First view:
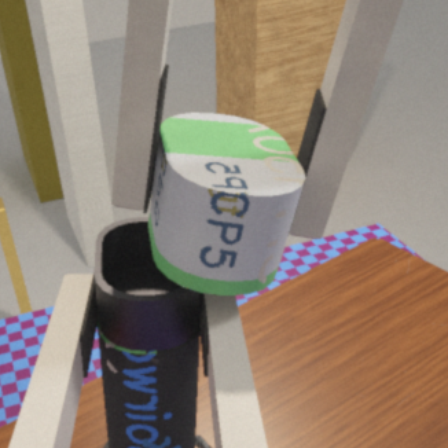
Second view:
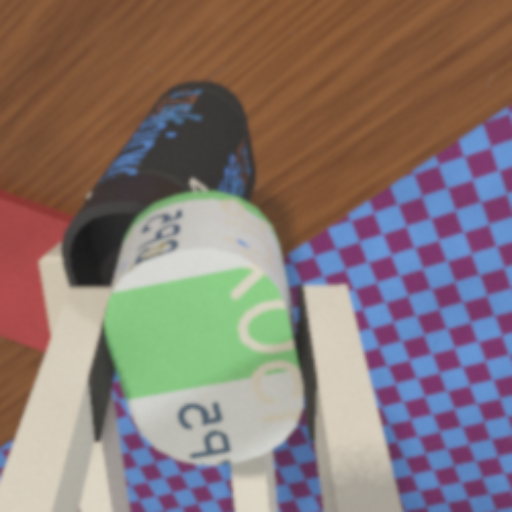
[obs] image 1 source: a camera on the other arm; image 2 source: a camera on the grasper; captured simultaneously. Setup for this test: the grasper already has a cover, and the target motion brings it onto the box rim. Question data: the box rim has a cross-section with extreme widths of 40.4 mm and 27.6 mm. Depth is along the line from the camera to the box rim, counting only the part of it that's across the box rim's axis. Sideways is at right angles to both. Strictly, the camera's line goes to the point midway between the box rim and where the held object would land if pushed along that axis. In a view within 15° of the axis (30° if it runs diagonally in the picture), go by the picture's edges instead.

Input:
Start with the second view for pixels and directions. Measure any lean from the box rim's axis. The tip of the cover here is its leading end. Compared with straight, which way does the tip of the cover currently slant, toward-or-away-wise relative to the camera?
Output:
Away from the camera

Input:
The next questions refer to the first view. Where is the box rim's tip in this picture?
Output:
(146, 254)

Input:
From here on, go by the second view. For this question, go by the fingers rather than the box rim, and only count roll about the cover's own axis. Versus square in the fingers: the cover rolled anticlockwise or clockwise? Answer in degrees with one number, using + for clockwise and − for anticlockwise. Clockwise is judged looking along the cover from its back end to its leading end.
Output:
-12

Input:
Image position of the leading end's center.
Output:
(209, 294)

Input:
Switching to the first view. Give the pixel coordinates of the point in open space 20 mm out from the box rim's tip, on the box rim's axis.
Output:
(144, 186)

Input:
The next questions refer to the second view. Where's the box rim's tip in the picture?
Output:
(133, 291)

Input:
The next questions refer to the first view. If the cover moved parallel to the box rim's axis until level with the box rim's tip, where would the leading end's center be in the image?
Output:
(209, 254)

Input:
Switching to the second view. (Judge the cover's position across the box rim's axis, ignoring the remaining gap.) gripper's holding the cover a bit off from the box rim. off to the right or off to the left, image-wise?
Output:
to the right

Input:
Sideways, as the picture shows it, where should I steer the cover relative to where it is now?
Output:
Further left

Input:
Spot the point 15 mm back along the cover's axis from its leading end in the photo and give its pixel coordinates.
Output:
(207, 331)

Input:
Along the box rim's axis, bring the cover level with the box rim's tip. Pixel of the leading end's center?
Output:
(212, 287)

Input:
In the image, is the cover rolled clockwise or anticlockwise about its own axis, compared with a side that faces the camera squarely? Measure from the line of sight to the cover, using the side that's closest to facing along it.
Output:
Anticlockwise

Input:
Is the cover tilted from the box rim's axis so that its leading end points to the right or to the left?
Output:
Left

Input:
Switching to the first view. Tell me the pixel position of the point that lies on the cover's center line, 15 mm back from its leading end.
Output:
(220, 193)

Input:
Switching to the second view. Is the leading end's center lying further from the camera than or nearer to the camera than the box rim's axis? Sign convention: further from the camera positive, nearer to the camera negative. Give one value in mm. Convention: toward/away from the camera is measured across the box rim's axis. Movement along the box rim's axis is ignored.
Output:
-8.2

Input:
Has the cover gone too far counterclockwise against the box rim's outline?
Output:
Yes

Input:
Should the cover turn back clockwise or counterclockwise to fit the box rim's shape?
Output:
clockwise

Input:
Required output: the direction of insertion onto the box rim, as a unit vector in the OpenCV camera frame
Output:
[0.16, -0.48, 0.86]

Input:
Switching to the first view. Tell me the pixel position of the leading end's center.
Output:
(209, 244)

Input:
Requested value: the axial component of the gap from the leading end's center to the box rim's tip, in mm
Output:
3.1 mm

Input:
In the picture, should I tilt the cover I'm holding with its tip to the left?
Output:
No

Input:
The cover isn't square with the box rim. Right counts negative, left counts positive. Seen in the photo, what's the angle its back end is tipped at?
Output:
-8°
